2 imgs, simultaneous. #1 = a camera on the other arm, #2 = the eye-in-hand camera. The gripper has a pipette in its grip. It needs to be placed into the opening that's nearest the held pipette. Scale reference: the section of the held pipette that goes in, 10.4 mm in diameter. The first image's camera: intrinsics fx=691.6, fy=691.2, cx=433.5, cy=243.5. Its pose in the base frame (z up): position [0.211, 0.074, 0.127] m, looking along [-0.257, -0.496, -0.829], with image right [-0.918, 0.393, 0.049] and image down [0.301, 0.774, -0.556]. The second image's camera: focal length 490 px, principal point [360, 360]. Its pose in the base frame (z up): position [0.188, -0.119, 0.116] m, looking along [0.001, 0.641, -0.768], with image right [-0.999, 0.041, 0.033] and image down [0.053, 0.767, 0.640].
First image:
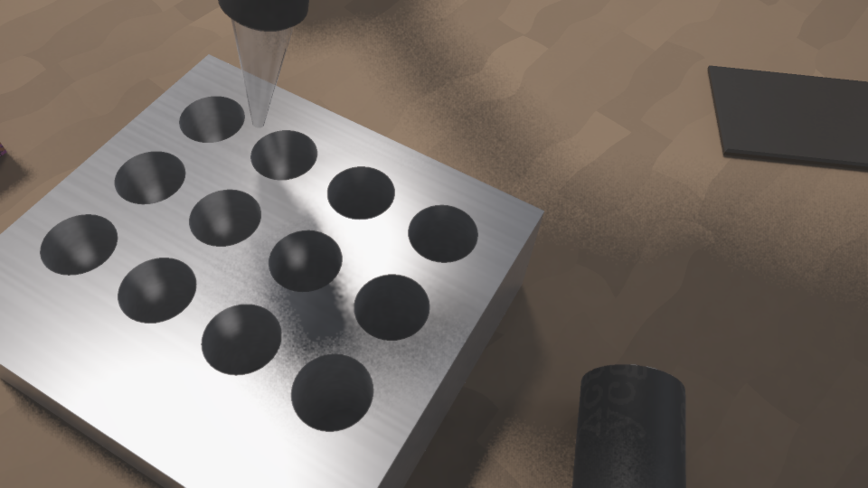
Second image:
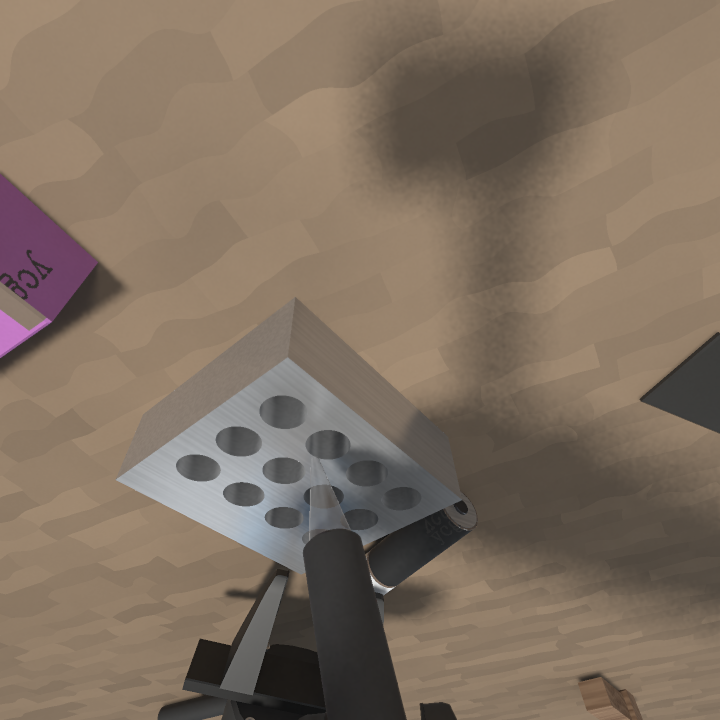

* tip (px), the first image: [258, 123]
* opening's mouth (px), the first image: [284, 154]
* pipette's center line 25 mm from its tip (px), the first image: [263, 5]
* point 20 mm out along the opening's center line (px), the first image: [268, 74]
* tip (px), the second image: [314, 458]
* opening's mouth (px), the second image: [328, 445]
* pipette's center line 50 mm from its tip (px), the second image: [356, 666]
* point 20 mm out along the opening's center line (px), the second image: [326, 508]
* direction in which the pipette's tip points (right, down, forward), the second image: [-0.22, -0.63, 0.75]
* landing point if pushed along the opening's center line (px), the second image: [315, 439]
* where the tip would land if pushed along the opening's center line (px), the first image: [264, 148]
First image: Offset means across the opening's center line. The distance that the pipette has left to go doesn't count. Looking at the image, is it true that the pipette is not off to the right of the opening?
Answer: Yes
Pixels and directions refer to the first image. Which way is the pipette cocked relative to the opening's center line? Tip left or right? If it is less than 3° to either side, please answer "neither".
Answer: left
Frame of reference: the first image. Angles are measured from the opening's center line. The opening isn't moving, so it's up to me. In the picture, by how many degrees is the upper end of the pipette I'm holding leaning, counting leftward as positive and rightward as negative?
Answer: -11.0°
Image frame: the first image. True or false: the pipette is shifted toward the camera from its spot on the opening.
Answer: False
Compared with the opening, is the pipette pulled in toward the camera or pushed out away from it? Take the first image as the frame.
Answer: Pushed out
